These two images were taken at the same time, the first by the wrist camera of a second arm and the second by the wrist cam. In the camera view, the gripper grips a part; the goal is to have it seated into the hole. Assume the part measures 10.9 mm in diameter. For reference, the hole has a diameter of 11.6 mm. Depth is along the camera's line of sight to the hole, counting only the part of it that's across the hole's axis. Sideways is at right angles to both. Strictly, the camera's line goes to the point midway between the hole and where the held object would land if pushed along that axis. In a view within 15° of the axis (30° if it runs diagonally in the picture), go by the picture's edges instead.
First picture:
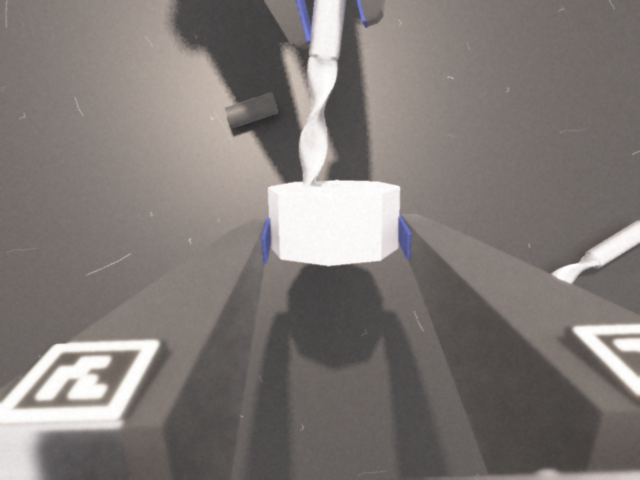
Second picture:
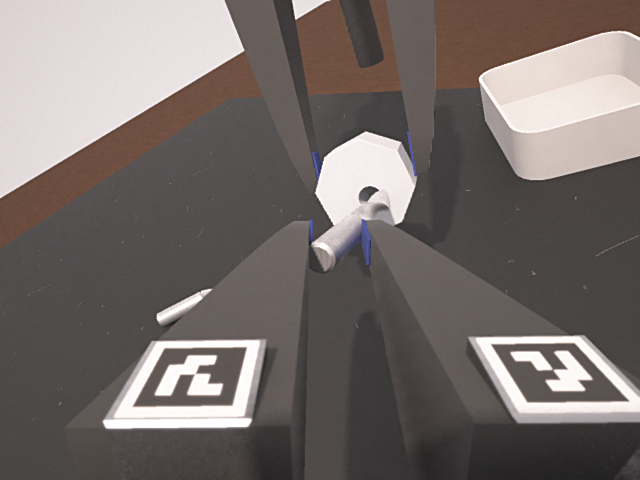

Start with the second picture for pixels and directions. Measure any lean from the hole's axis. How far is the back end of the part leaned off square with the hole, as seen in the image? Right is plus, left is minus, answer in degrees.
-8.9°
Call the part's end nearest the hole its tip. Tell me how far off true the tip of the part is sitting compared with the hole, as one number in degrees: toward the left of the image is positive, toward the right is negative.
-8.9°
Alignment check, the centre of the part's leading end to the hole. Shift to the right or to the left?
Left
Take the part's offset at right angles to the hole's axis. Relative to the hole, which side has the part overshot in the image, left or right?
Right
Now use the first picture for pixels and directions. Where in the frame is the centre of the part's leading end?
[308, 183]
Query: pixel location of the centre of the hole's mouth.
[326, 185]
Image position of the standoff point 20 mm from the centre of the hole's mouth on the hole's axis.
[325, 131]
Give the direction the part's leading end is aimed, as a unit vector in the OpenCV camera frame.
[-0.12, 0.95, 0.30]
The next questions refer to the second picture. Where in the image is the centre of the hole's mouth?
[370, 197]
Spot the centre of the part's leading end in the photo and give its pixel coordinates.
[384, 200]
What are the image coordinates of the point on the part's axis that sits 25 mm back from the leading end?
[369, 213]
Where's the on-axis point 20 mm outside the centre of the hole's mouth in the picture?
[363, 210]
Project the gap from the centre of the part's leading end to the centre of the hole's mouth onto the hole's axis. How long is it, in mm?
0.6 mm
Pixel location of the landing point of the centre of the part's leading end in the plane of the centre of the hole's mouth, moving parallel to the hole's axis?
[384, 199]
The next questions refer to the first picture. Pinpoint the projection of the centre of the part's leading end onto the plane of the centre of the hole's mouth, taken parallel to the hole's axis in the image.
[308, 185]
